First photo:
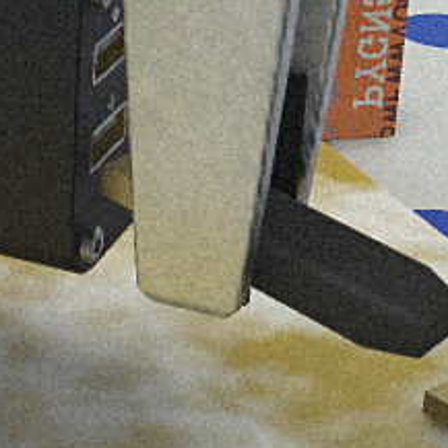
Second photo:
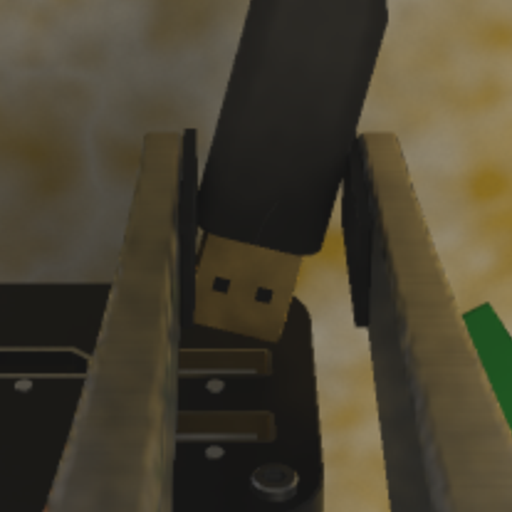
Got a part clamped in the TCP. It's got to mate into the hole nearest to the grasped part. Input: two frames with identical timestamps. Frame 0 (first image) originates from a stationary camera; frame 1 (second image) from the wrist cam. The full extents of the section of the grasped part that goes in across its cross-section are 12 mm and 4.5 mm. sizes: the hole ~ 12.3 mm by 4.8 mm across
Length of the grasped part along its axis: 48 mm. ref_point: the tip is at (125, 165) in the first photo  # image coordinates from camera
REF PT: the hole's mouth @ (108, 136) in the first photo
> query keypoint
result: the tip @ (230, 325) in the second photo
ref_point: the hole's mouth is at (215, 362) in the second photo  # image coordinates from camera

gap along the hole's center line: 3.4 mm
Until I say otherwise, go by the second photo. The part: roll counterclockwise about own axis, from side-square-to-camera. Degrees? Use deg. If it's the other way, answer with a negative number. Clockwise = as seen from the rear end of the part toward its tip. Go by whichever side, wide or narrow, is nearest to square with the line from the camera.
7.5
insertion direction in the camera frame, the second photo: [0.00, 0.93, 0.37]
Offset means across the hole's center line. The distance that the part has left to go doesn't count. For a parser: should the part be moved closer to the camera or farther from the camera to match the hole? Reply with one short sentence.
It should be moved closer to the camera.
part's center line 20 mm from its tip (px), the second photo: (273, 173)
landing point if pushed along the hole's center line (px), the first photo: (102, 160)
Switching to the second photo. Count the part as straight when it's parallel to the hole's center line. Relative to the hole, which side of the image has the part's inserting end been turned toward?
Left
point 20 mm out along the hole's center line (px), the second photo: (215, 215)
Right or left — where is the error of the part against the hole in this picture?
Right
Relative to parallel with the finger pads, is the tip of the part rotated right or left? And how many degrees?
14.8° left
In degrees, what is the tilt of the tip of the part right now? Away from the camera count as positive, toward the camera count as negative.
-8.7°
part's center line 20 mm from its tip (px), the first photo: (248, 229)
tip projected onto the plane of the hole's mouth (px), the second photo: (230, 349)
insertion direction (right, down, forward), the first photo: [-0.87, -0.17, 0.46]
